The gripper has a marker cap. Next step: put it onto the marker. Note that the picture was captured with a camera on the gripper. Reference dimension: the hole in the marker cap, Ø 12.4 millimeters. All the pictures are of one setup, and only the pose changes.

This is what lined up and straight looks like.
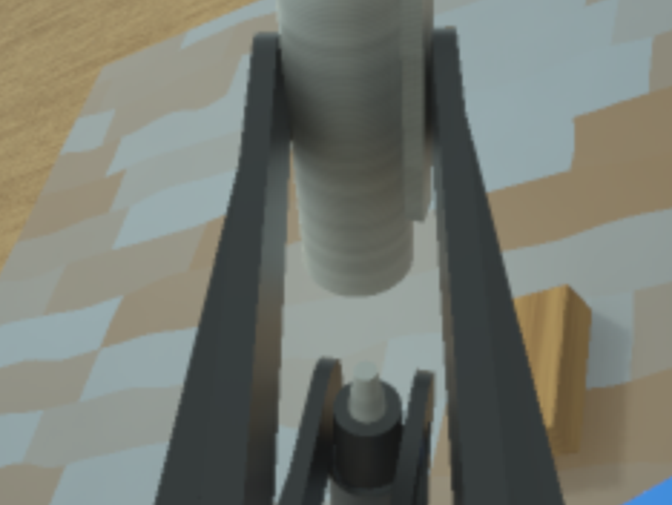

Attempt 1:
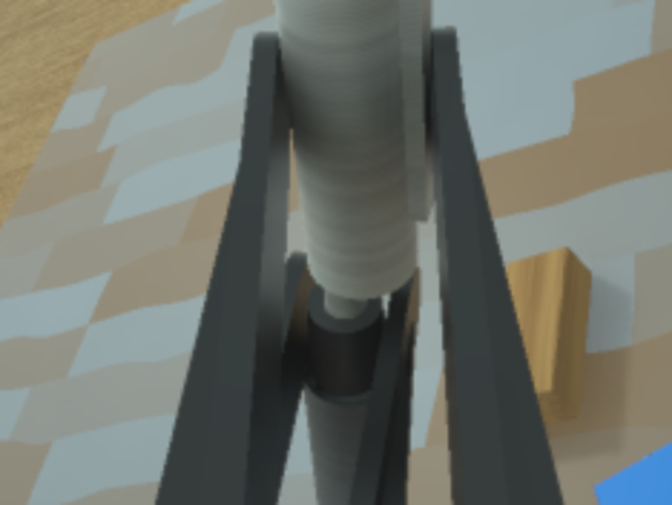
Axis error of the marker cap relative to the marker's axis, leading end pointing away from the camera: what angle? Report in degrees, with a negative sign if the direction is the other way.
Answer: -1
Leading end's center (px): [363, 257]
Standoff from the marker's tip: 0 mm

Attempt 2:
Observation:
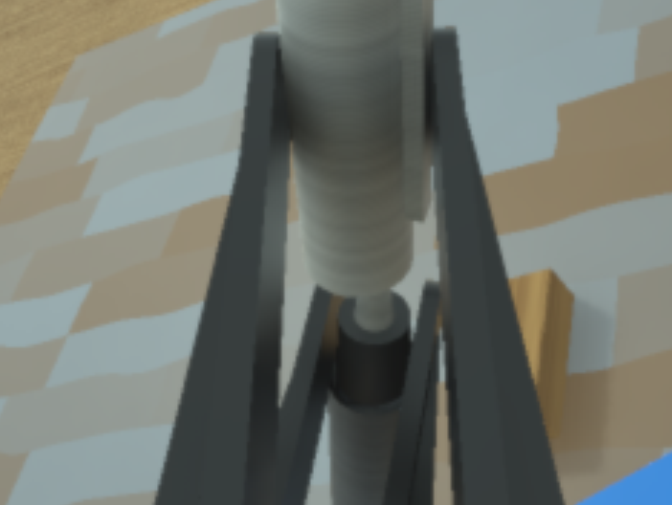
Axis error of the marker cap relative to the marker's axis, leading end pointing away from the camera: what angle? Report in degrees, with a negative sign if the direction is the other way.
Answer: 1
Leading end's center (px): [358, 255]
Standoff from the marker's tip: 8 mm

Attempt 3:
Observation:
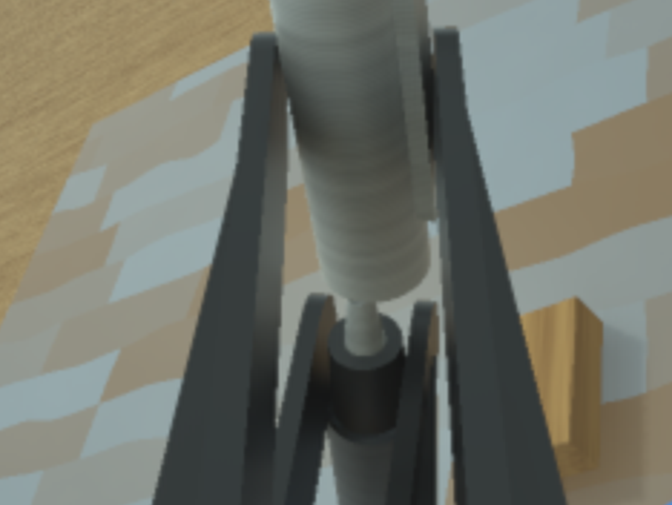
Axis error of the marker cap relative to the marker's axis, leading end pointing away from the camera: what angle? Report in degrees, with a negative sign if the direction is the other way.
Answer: 0
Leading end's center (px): [375, 262]
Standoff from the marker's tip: 5 mm
